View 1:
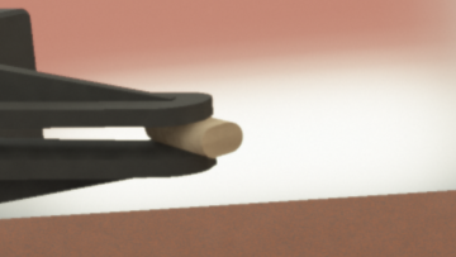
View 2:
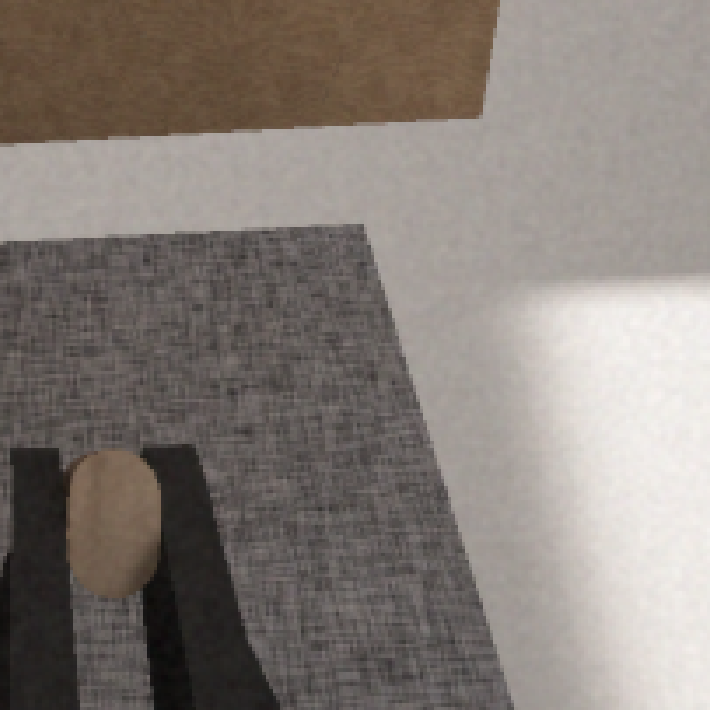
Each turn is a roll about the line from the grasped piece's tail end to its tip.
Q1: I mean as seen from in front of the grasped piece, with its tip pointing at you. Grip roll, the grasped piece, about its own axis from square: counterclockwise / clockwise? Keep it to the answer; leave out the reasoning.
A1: counterclockwise
